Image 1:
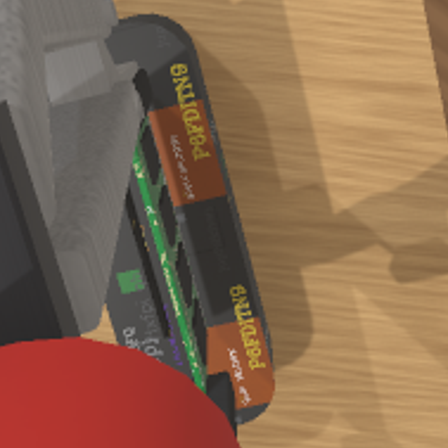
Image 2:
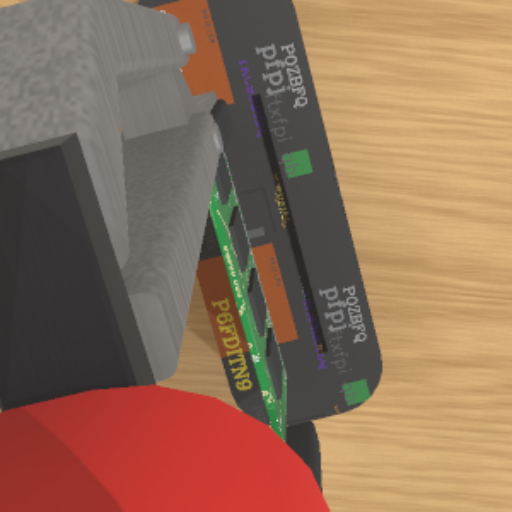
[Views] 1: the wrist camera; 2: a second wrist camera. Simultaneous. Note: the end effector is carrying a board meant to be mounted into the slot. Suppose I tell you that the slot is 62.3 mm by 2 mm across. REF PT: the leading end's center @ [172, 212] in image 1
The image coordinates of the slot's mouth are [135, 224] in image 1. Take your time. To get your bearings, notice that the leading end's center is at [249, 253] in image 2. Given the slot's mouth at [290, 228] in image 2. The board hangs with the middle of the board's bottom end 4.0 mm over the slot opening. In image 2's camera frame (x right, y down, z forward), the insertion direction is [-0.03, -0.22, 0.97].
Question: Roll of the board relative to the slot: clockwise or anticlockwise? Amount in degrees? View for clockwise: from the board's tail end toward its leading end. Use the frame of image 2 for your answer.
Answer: 0 degrees

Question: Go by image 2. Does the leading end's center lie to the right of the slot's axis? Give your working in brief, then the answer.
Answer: Leading end at [249, 253], slot at [290, 228]
Gap along the axis ≈ 4.0 mm
Pushed straight in, it lands at [249, 248]
Its miss has a component of 40.7 px to the left
Scale that way ≈ 4.41 px/mm
Offset = 40.7 / 4.41 = 9.2 mm
Final answer: no

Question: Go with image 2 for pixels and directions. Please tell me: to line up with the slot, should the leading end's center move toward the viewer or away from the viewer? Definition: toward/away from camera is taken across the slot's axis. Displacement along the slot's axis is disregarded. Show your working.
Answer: Image 2: leading end at [249, 253], slot at [290, 228]
Image 1: leading end at [172, 212], slot at [135, 224]
Let g be the gap along the axis, d the offset away from image 2's camera, and s the offset to the right in image 2
s ≈ -9.2 mm
In image 2 it looks 4.8 mm out along the axis: 0.27 g + 0.96 d + 0.08 s = 4.8
In image 1 it looks -5.4 mm out along the axis: 0.36 g - 0.88 d + 0.3 s = -5.4
Solving: g = 4.0 mm, d = 4.6 mm
Final answer: toward
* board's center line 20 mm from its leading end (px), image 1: [167, 241]
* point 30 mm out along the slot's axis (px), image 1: [118, 273]
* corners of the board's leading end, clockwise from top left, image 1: [135, 92], [141, 91], [206, 324], [200, 326]
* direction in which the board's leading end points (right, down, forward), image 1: [0.00, -0.24, 0.97]
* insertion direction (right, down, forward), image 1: [0.03, -0.26, 0.97]
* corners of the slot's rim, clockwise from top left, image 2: [251, 99], [260, 97], [326, 349], [318, 351]
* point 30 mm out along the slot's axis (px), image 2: [293, 269]
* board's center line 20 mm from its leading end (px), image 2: [244, 284]
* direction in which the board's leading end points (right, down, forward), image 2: [0.00, -0.24, 0.97]
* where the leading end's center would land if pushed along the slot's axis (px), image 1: [173, 207]

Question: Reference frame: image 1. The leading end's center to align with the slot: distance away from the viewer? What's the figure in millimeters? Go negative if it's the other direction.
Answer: 7.0

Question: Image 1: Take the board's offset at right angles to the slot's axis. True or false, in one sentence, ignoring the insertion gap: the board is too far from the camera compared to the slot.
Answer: False, it is not too far from the camera.
